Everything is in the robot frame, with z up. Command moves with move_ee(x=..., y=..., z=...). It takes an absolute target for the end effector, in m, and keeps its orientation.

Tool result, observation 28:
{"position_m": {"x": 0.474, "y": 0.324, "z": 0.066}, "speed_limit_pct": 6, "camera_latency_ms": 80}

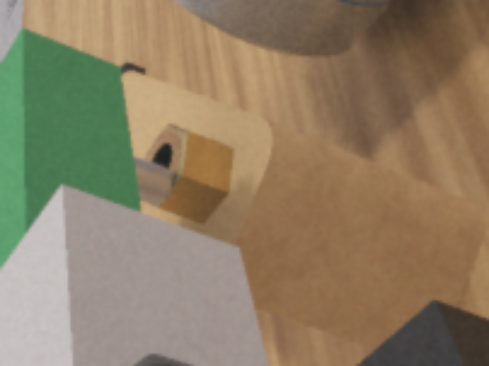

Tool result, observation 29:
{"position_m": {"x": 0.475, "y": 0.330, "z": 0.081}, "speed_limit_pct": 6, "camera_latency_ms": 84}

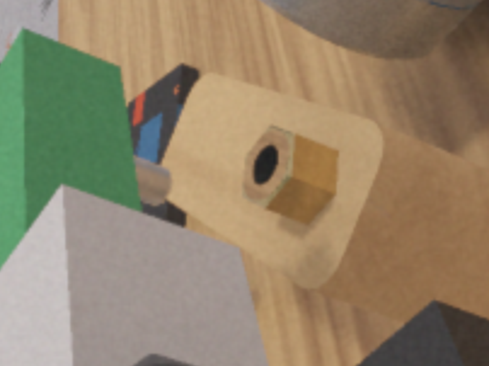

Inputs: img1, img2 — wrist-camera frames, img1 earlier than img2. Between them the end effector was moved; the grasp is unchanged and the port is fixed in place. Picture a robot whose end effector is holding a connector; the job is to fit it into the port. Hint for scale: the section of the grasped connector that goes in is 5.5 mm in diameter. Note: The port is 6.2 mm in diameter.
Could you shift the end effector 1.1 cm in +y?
move_ee(x=0.475, y=0.341, z=0.081)
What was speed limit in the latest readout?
6%
